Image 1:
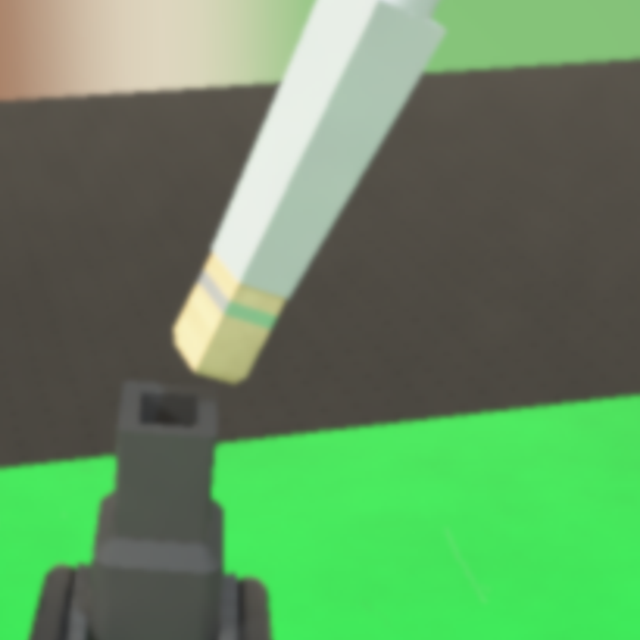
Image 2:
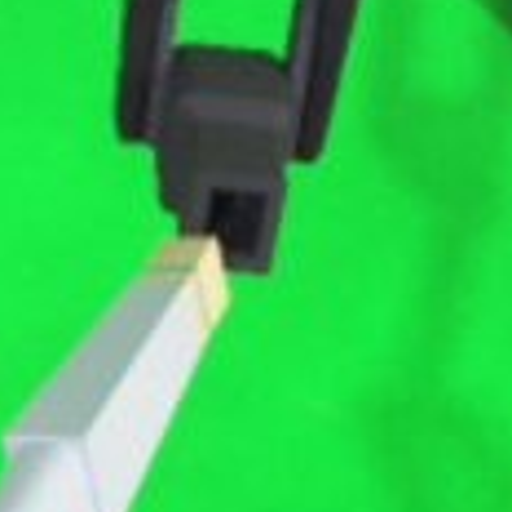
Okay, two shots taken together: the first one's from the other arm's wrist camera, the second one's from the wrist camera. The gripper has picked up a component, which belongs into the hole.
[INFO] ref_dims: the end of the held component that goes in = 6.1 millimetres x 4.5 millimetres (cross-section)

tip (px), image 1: (204, 363)
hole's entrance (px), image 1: (169, 408)
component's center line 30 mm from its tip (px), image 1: (370, 33)
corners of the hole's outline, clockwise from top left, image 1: (142, 390), (198, 394), (197, 427), (138, 422)
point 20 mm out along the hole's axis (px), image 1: (186, 173)
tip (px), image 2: (199, 264)
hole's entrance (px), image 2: (233, 223)
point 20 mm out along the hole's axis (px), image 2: (251, 353)
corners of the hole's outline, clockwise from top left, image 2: (212, 188), (267, 194), (254, 258), (200, 252)
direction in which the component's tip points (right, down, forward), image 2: [0.39, -0.51, 0.77]
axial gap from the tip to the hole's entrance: 0.32 cm
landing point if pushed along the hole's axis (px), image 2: (197, 245)
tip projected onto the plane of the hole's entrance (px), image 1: (202, 397)

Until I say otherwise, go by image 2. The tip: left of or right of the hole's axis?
left

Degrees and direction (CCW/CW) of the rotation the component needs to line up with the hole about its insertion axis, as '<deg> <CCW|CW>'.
21 CW

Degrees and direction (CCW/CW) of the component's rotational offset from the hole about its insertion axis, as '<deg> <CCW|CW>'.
21 CCW
